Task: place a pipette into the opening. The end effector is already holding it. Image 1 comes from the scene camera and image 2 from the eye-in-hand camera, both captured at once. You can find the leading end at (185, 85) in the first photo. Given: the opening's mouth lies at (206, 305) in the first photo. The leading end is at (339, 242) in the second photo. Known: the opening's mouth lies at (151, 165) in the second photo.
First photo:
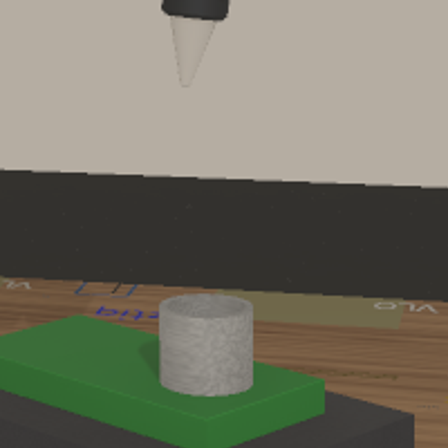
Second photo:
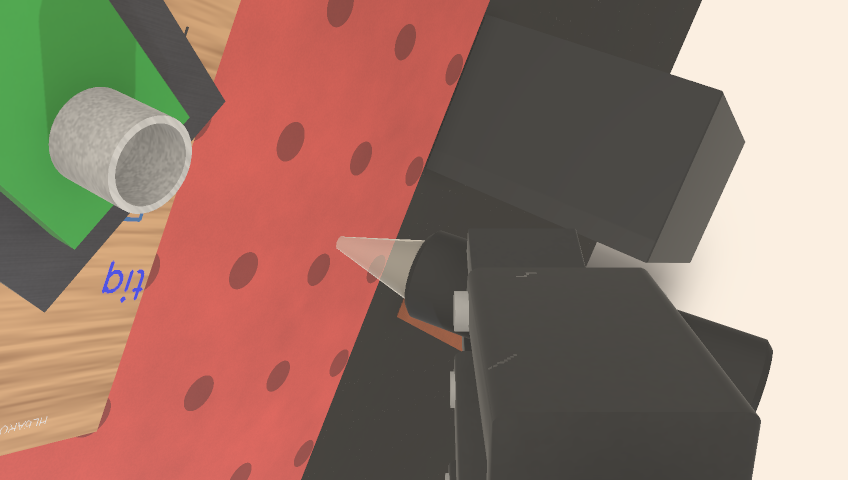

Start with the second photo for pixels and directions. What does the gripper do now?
Tilt the pipette's back end 7° toward the bottom of the picture and 5° toward the viewer, pivoting on its leading end. Move the pipette 3.1 mm toward the bottom of the picture and 6.4 mm away from the viewer. Then guide it straight in.
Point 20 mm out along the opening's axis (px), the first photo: (205, 221)
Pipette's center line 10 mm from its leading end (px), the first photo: (190, 42)
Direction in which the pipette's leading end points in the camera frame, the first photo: [-0.11, 0.99, 0.10]
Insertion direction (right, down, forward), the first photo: [0.03, 0.99, 0.15]
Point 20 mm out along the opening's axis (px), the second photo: (222, 202)
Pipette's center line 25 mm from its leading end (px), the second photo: (473, 290)
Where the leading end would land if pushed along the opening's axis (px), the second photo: (138, 141)
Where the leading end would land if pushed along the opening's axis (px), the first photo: (186, 299)
